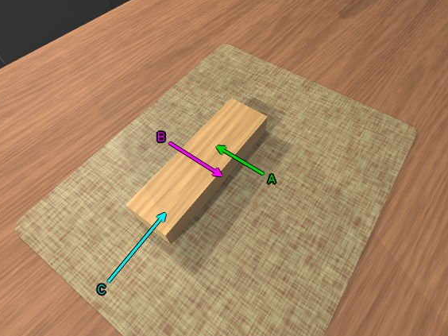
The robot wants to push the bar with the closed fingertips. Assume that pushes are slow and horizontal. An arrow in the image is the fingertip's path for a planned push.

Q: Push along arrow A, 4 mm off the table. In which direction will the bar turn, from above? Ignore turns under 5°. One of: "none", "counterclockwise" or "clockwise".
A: counterclockwise
